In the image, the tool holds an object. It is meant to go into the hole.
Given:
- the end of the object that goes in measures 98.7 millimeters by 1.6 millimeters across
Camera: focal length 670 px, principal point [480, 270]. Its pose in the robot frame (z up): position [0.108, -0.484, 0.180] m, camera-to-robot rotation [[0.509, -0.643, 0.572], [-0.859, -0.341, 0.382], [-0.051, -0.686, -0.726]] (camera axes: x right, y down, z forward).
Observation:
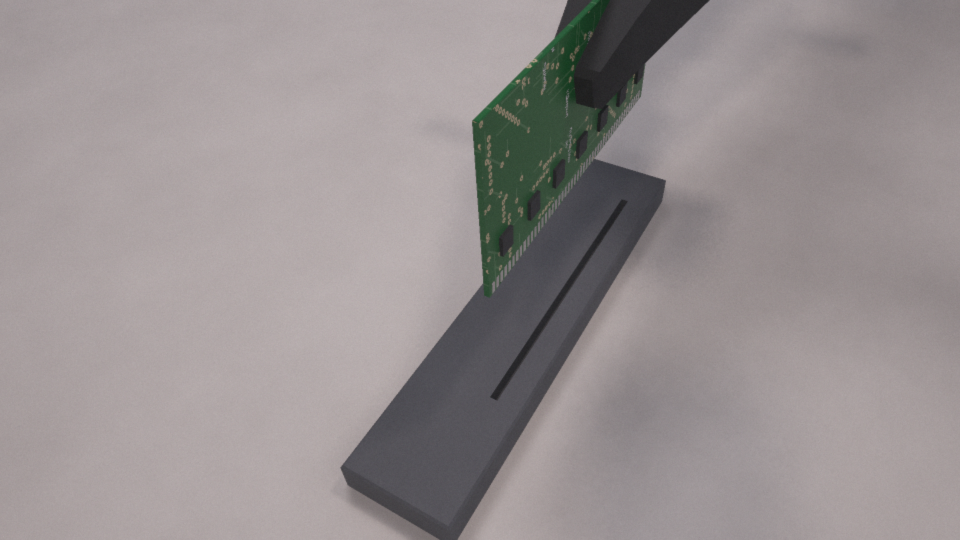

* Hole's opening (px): [567, 286]
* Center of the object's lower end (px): [573, 182]
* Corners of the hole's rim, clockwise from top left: [619, 201], [626, 203], [500, 396], [492, 392]
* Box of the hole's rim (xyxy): [492, 201, 626, 396]
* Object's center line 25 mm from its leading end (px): [578, 106]
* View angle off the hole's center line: 42 deg
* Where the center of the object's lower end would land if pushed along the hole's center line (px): [567, 287]

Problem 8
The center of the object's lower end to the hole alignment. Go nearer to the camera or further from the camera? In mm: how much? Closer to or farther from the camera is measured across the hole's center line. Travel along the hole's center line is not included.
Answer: 0.3 mm further

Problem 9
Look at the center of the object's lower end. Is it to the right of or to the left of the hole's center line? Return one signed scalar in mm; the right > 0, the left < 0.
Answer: -0.1

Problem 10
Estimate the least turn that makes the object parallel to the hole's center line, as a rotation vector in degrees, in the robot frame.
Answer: [0, 0, 0]

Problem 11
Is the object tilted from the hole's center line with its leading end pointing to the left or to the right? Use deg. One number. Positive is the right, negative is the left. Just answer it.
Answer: 0

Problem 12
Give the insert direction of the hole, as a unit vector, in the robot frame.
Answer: [0.00, 0.00, -1.00]

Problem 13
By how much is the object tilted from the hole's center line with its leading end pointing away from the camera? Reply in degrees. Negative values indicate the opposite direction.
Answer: 0

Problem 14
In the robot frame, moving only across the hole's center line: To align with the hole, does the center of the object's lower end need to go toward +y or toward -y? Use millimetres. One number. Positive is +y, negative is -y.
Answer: 0.0
